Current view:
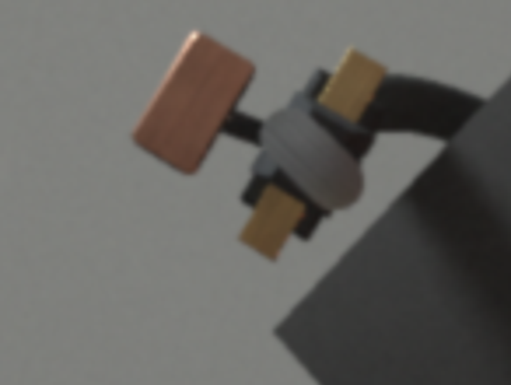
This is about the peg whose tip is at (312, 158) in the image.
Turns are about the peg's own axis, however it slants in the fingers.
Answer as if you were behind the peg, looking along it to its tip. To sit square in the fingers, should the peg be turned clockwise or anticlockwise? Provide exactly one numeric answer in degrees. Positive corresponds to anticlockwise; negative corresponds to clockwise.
-14
